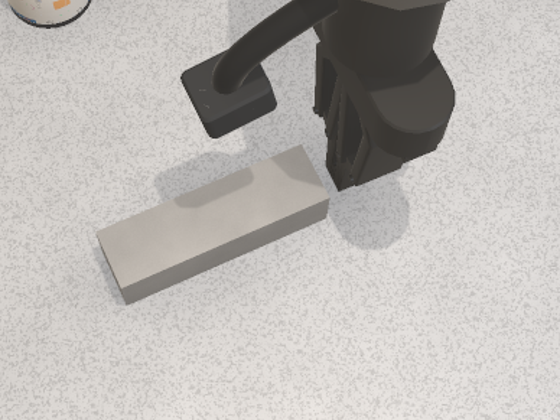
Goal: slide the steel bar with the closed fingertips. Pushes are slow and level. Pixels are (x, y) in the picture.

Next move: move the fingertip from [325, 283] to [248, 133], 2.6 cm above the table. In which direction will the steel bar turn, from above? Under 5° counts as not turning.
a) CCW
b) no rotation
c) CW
a
